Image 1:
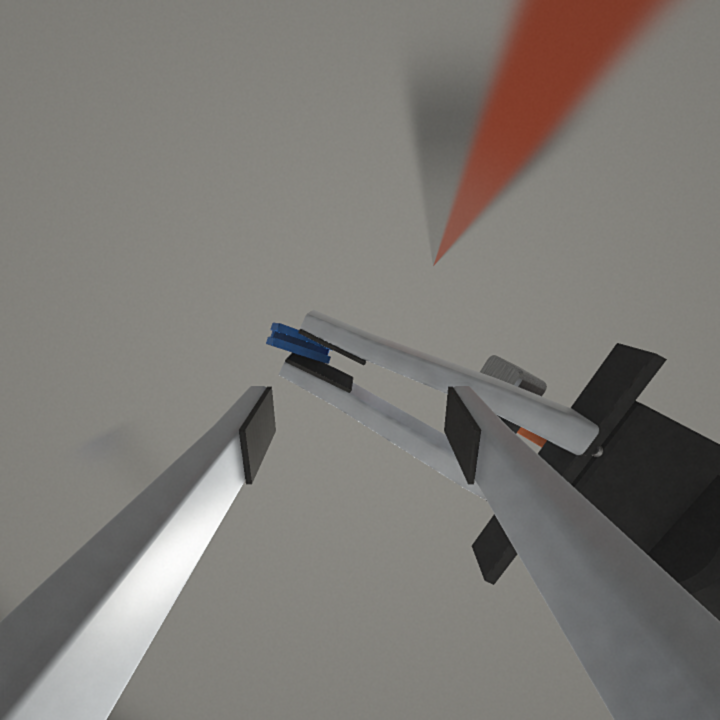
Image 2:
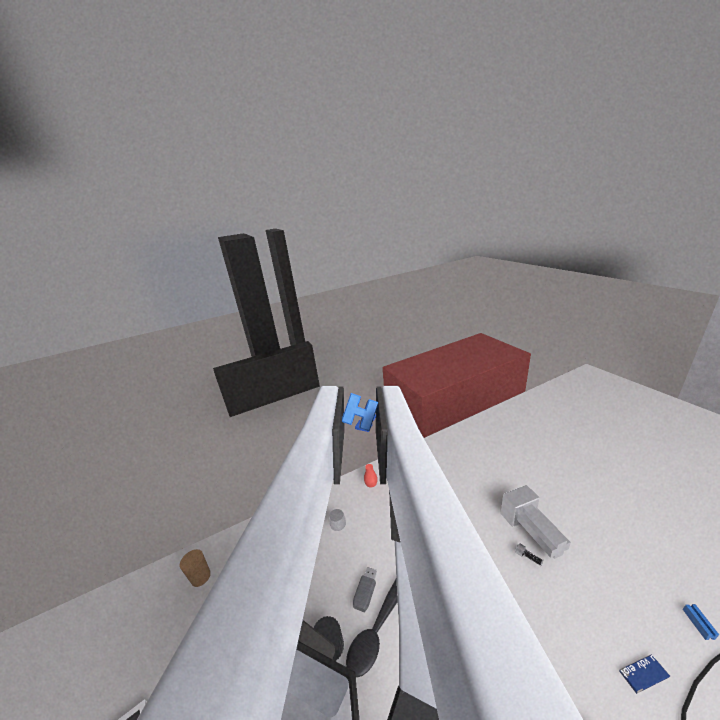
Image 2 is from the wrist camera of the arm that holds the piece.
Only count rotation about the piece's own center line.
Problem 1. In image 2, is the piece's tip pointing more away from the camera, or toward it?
away

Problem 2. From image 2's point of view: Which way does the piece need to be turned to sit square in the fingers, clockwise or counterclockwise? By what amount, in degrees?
counterclockwise, 18.9 degrees

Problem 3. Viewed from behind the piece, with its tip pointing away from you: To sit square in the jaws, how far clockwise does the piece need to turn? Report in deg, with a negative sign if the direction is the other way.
-18.9
